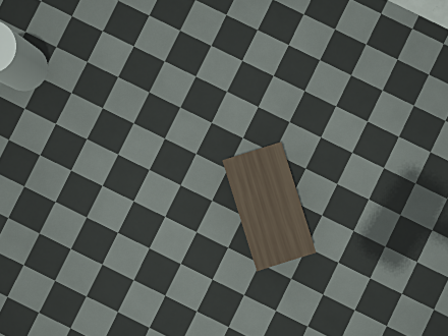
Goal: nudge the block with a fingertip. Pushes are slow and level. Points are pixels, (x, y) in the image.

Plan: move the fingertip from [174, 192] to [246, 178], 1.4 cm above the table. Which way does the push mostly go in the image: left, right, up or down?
right

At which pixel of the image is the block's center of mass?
[267, 205]

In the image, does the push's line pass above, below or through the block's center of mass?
Above it

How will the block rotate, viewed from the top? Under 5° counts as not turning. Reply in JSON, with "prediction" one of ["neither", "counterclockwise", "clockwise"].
{"prediction": "clockwise"}
